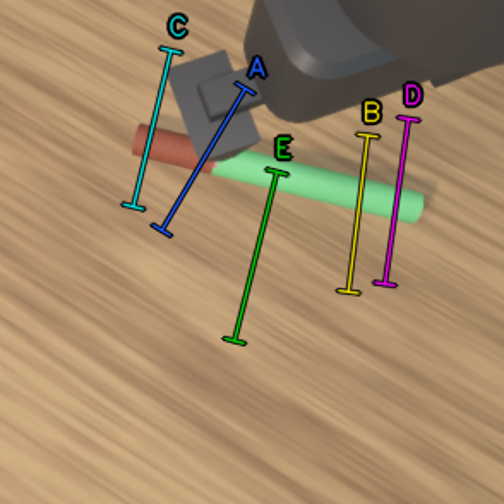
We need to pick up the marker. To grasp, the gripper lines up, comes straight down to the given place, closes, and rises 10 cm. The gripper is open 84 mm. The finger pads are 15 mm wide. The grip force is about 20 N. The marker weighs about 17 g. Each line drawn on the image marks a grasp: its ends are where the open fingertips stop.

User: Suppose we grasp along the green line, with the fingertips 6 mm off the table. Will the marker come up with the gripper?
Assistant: No
